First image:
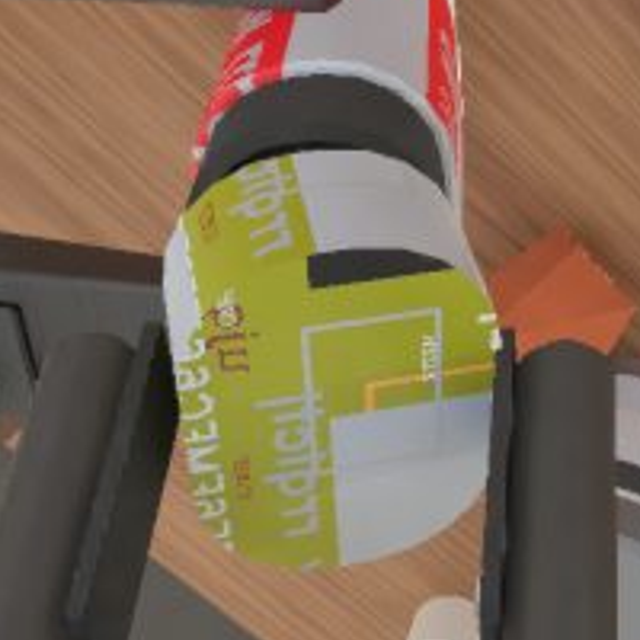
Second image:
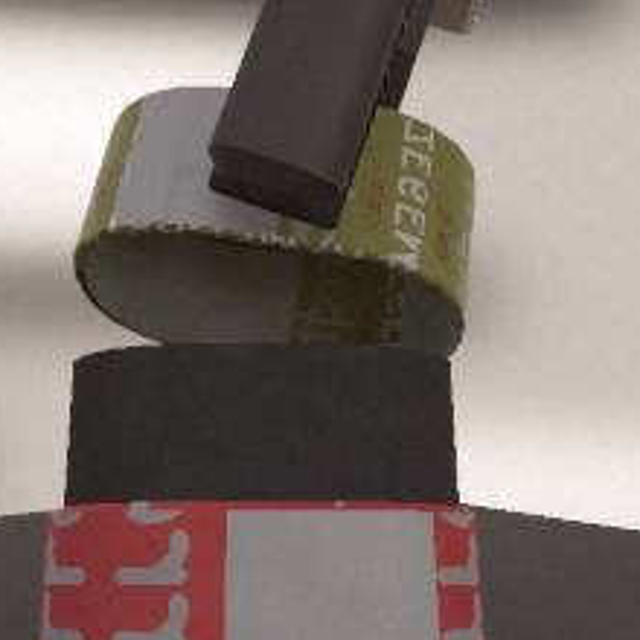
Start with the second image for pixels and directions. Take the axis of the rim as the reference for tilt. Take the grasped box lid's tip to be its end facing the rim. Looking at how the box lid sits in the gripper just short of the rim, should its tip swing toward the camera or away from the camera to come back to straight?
Its tip should swing 12° away from the camera.

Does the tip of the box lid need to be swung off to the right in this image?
Yes.

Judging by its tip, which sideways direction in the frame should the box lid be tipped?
Right
